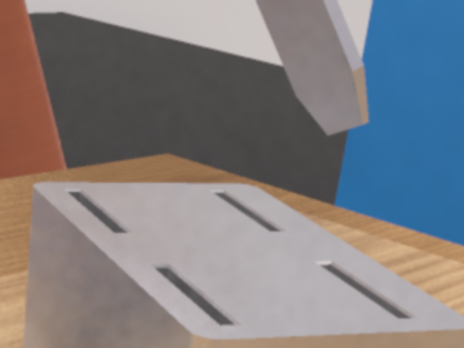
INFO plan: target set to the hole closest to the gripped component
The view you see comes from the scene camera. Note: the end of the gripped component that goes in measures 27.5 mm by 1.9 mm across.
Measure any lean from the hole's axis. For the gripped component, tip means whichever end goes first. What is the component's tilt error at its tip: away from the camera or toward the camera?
The tip is off by 6° toward the camera.

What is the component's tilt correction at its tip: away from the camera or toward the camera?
The tip needs 6° away from the camera.

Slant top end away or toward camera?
toward

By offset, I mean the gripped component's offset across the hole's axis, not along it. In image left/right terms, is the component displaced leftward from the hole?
Yes

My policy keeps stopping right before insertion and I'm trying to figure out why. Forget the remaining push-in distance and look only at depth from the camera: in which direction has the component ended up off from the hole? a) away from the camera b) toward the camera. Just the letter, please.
b

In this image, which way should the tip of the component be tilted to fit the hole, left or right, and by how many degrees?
Left, 34 degrees

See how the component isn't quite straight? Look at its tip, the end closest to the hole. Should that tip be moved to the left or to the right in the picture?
Left

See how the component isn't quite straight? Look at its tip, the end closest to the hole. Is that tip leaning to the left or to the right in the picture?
Right
